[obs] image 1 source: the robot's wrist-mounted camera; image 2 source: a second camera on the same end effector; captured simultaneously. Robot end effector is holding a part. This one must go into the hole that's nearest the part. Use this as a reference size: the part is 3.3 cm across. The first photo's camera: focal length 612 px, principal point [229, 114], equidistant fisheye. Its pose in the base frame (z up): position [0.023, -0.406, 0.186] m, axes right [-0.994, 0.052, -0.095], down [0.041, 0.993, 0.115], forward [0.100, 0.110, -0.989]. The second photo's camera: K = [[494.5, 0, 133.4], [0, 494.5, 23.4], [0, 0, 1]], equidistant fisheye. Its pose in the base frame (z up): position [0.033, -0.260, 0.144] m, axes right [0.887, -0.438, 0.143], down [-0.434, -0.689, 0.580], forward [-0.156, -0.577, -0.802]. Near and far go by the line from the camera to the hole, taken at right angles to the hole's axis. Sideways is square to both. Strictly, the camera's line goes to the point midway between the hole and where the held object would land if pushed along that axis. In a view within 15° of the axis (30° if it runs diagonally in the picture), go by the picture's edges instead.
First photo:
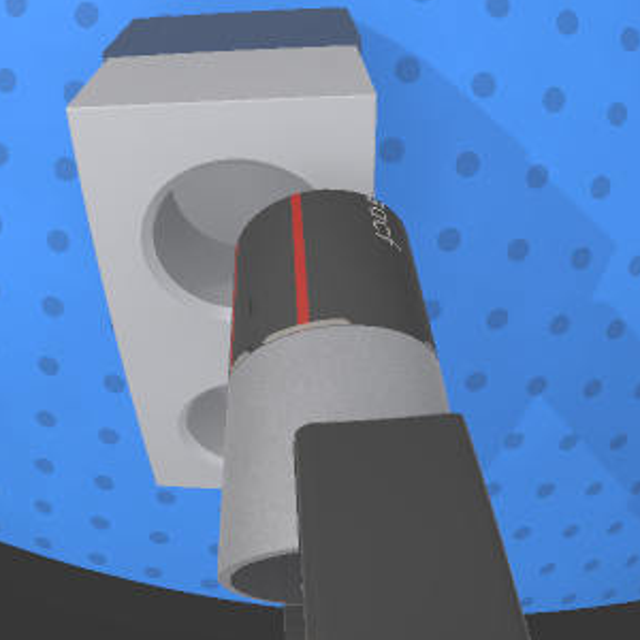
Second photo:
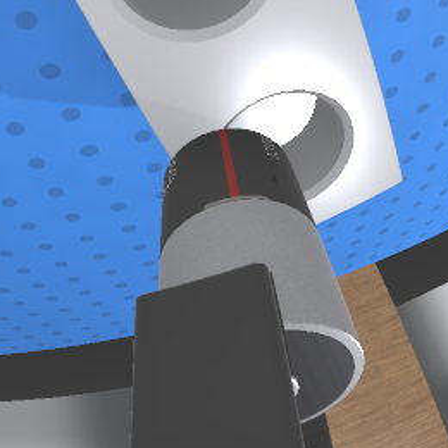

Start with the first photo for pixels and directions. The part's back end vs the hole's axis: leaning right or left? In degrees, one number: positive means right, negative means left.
1.6
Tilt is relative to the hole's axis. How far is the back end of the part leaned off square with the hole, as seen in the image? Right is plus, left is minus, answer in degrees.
1.6°
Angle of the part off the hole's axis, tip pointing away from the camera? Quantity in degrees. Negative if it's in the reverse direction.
-8.7
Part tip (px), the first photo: [322, 256]
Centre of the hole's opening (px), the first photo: [239, 247]
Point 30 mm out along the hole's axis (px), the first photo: [226, 358]
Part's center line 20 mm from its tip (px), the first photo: [330, 339]
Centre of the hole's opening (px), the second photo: [284, 155]
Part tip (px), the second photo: [228, 185]
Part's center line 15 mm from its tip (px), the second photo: [234, 220]
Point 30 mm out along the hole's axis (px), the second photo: [321, 239]
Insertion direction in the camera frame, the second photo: [-0.02, -0.37, 0.93]
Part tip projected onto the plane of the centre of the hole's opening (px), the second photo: [226, 179]
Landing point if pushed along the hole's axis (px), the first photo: [321, 248]
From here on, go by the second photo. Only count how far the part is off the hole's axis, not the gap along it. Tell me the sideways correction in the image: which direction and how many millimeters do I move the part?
Right, 15.8 mm
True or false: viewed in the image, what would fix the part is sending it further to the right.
True
